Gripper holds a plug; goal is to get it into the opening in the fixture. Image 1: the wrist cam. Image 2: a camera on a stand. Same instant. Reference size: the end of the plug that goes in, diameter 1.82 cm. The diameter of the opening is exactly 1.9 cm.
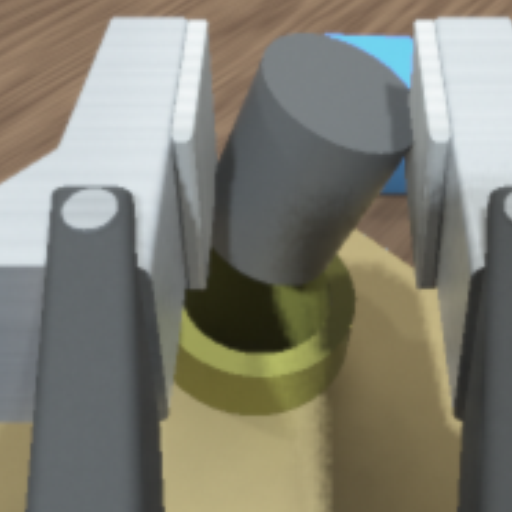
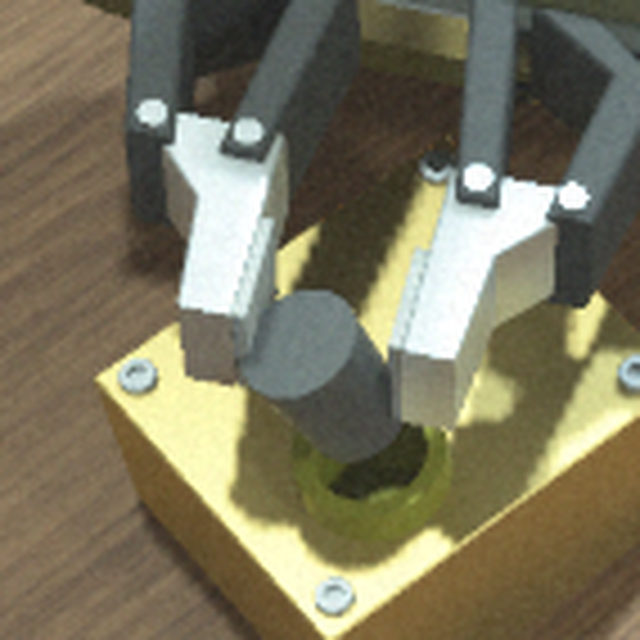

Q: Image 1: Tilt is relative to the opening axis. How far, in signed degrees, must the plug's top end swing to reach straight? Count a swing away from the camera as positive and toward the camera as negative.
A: -3°
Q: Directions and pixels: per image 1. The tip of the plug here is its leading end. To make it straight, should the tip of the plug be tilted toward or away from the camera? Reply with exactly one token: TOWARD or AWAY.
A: AWAY
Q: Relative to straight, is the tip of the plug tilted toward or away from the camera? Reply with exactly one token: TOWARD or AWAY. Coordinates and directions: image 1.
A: TOWARD
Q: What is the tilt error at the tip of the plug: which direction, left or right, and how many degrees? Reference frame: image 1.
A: Left, 16°
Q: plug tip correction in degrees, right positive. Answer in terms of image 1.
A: 16
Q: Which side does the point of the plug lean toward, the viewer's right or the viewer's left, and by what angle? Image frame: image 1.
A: The viewer's left, 16°
